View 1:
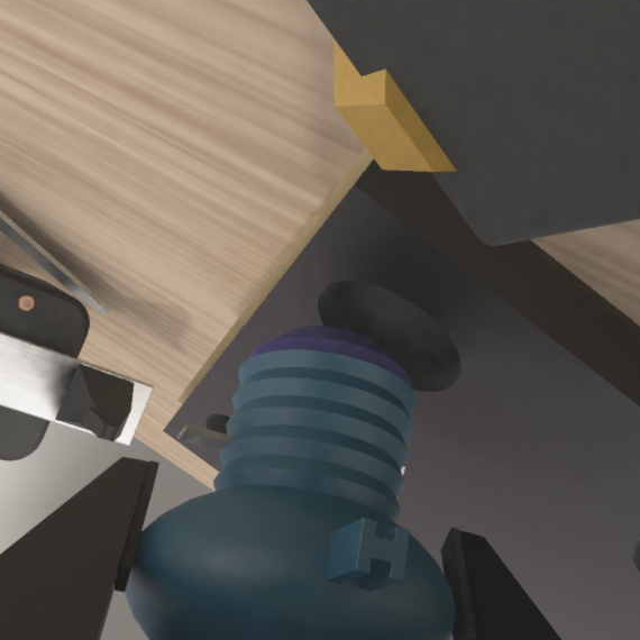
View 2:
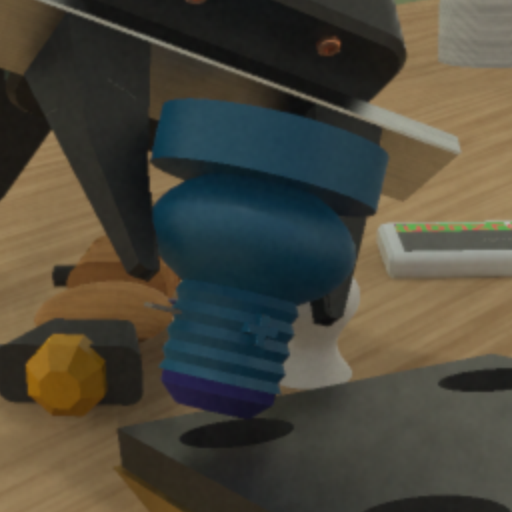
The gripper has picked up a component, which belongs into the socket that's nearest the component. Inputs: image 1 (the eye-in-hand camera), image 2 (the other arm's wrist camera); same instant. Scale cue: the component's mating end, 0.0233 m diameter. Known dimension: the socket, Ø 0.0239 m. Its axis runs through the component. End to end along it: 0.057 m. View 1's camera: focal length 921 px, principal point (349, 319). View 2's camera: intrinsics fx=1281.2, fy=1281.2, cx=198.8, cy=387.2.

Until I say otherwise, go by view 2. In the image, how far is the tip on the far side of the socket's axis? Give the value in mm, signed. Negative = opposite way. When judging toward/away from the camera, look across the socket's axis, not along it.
-4

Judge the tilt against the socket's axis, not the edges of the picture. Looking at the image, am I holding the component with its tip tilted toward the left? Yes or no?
Yes

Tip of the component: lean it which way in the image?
Right

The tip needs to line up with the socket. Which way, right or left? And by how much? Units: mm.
right, 4 mm

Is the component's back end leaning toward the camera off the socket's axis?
no
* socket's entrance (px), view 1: (387, 338)
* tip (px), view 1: (333, 350)
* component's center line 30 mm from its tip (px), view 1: (296, 557)
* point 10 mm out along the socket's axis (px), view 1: (354, 390)
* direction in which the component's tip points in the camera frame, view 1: [0.15, -0.88, 0.45]
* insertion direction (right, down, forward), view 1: [0.49, -0.72, 0.49]
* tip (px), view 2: (212, 410)
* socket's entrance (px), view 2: (236, 432)
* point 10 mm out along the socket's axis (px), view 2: (231, 385)
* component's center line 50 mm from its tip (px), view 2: (268, 167)
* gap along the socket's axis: 6 mm
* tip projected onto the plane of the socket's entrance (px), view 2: (216, 439)
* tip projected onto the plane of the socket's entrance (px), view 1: (354, 321)
